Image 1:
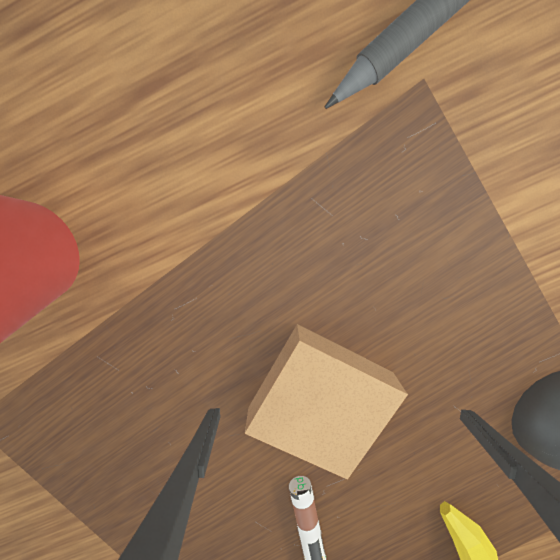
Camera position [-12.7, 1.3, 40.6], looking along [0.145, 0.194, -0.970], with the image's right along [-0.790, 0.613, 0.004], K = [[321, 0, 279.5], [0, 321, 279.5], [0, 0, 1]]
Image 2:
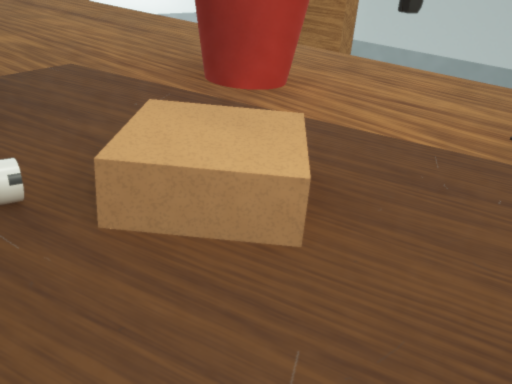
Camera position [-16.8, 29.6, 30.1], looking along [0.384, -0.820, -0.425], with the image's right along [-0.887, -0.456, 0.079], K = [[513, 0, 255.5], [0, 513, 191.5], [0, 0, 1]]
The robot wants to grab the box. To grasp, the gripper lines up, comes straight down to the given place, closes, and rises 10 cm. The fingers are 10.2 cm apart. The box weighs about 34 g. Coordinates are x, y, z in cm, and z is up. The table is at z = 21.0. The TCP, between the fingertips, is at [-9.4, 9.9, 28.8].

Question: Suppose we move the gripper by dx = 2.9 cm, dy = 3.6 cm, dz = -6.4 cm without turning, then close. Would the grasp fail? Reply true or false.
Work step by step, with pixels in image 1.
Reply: Open fingertips: [239, 410] and [394, 411]
Their height above the table: 1.4 cm
Way in: clear.
The fingers overlap it by 1.2 cm from their tips.
Width at the pads: 8.5 cm
Once gripped, the pads press on it about 25° from head-on.
Weight: about 34 g
Center of mass: [322, 401], 0.7 cm horizontally from the middle of where it's gripped
The pads can hold that.
Answer: false

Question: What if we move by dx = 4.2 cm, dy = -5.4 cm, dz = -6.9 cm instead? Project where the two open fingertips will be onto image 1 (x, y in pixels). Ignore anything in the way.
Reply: [131, 318] and [296, 319]
